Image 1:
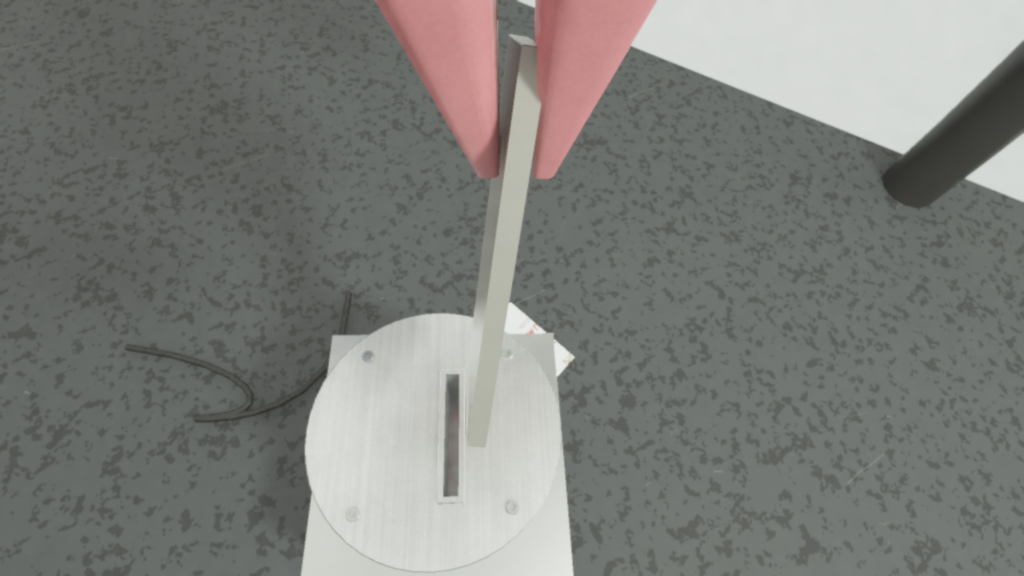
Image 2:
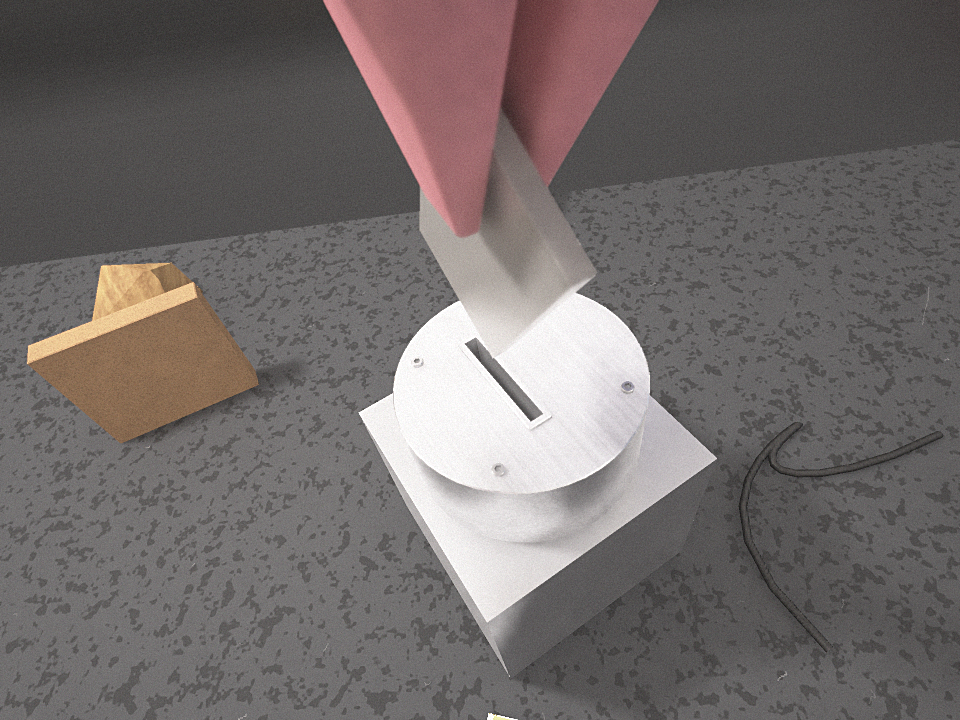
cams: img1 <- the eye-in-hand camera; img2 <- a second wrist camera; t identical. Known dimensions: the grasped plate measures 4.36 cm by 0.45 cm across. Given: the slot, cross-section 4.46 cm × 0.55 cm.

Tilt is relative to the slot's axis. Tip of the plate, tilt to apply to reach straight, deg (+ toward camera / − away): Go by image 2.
34°
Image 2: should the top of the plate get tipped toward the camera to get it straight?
no
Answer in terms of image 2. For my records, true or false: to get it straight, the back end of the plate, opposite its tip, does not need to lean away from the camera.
False
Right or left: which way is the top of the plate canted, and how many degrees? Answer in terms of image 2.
Right, 8 degrees
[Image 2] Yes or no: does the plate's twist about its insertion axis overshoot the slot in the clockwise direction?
Yes
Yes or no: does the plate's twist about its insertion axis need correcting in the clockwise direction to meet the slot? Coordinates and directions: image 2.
No
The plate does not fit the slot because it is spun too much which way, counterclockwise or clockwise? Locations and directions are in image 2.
clockwise
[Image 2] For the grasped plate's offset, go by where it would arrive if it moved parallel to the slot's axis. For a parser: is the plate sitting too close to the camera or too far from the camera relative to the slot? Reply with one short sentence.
It is too close to the camera.
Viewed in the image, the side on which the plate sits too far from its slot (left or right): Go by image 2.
Left
